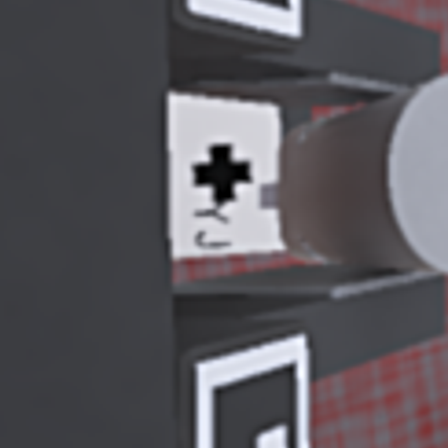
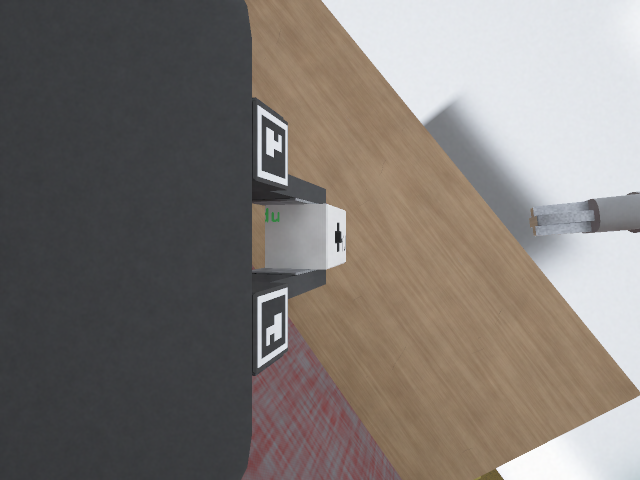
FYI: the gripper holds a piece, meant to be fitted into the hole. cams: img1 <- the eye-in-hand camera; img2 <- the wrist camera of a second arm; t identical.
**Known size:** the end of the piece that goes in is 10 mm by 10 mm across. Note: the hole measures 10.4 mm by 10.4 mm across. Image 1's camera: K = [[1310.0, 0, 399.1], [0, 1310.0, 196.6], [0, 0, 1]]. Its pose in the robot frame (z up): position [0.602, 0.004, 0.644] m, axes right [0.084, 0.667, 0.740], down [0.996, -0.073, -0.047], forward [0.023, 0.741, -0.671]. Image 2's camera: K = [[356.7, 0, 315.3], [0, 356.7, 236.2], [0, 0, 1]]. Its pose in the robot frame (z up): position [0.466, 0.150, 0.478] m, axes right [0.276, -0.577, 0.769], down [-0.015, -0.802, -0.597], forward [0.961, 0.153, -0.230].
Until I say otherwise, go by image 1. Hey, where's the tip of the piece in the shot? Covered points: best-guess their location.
[293, 196]
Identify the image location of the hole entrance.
[222, 173]
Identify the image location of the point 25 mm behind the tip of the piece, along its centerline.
[335, 191]
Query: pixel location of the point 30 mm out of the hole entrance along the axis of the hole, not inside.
[233, 171]
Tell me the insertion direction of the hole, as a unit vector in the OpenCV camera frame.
[-0.20, -0.01, 0.98]
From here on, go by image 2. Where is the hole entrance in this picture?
[338, 237]
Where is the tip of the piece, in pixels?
[533, 221]
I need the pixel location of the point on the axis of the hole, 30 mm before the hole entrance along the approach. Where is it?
[419, 237]
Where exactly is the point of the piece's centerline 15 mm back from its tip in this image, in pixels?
[584, 217]
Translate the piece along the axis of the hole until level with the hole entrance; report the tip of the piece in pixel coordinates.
[340, 223]
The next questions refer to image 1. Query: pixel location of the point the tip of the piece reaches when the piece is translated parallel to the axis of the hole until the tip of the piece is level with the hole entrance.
[252, 194]
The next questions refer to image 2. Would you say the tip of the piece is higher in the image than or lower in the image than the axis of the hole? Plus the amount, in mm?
5 mm higher
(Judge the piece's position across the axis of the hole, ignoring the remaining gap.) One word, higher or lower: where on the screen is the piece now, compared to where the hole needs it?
higher
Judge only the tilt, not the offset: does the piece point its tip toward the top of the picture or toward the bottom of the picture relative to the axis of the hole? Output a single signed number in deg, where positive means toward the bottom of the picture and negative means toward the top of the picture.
5
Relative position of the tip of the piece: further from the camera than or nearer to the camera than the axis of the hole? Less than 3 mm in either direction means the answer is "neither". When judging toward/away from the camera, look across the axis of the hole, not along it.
further
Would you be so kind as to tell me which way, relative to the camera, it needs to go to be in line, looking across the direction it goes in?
Toward the camera
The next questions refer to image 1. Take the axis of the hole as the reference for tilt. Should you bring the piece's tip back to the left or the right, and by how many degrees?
The right, 5°
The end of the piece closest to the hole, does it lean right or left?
It leans left.
